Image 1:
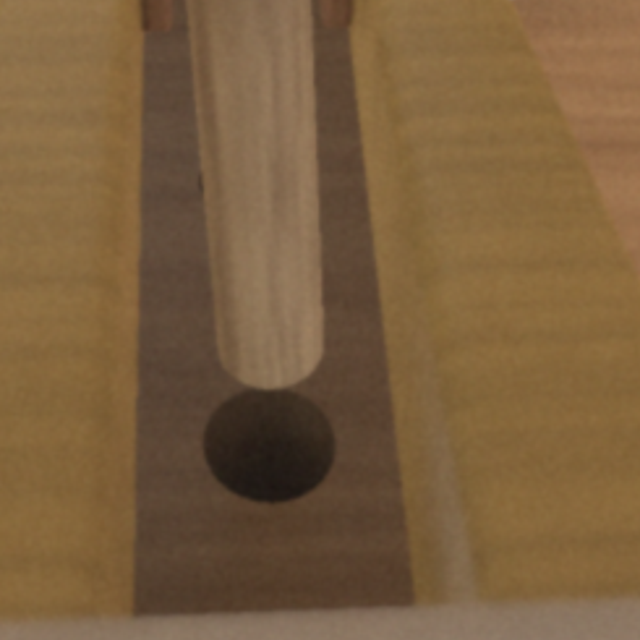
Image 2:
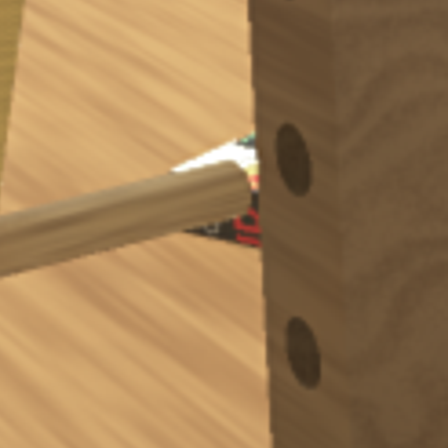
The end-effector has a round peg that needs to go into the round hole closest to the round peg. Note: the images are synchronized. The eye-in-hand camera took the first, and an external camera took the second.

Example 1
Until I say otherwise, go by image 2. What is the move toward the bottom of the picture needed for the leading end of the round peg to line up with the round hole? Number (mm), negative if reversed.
-2.0

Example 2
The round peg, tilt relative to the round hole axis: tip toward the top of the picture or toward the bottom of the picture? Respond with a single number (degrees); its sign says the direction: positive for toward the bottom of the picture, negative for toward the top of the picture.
-2

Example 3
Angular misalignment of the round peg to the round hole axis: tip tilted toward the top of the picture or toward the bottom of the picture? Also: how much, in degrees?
2° up

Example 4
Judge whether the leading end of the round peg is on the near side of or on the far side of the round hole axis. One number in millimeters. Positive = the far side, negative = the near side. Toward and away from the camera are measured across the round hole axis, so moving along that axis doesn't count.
0.7

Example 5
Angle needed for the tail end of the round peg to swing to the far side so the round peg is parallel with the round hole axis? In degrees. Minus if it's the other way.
4

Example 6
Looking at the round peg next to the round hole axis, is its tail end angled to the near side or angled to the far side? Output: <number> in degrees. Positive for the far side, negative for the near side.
-4
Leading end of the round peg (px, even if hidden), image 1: (271, 352)
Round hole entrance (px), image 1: (269, 442)
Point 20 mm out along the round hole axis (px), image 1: (278, 272)
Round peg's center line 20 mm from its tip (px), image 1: (259, 166)
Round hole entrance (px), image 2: (293, 160)
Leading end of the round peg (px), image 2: (240, 185)
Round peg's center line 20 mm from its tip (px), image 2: (116, 217)
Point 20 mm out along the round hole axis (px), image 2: (165, 186)
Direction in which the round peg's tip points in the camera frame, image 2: [0.90, -0.19, 0.38]
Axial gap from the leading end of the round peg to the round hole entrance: 8.4 mm
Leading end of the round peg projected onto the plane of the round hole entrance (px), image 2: (294, 174)
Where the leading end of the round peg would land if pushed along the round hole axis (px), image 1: (267, 420)
